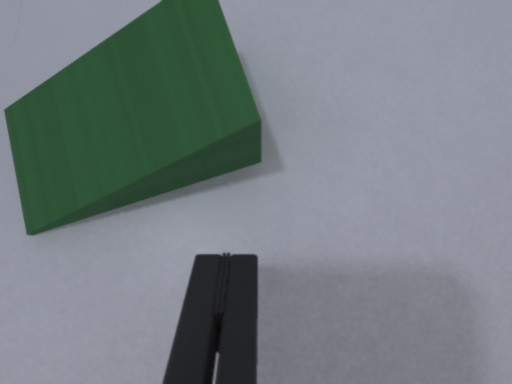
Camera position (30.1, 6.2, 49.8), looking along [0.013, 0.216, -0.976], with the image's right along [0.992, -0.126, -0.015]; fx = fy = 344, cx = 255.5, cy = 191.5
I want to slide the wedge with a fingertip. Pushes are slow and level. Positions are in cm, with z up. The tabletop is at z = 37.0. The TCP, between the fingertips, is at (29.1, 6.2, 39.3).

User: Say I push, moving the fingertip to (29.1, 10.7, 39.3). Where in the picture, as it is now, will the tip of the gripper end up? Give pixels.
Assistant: (211, 132)

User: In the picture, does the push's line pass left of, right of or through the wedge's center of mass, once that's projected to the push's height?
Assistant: Right of it

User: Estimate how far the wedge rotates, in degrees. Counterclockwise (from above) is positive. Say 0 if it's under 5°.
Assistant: 12

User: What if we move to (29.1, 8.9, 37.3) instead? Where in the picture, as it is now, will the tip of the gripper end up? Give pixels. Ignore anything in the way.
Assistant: (224, 198)

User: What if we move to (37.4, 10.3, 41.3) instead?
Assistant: (510, 78)
